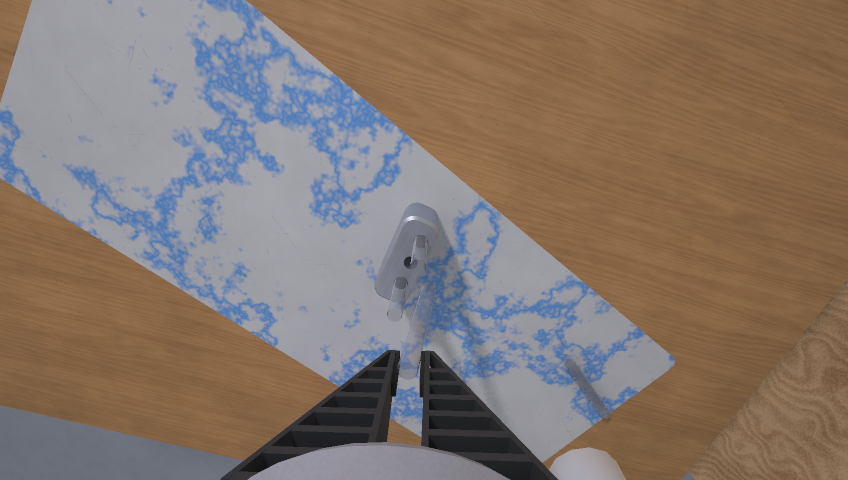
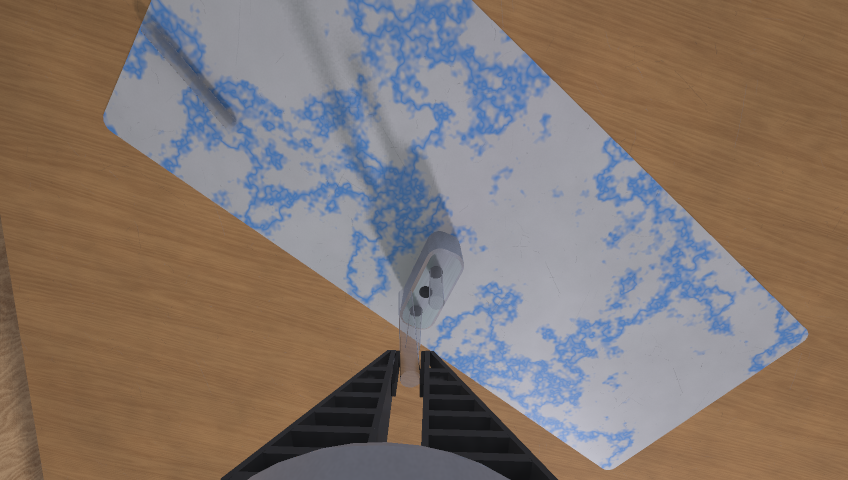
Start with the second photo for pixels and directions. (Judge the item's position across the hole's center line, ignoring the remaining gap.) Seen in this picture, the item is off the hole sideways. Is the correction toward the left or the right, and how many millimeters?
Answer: Toward the right, 13 mm
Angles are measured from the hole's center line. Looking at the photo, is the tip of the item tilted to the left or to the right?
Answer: To the left.
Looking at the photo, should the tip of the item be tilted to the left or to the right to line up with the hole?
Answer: To the right.
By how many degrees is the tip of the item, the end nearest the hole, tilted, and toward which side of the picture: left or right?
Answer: 6° to the left
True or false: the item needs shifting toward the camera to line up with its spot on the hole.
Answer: False
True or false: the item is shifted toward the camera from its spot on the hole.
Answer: True
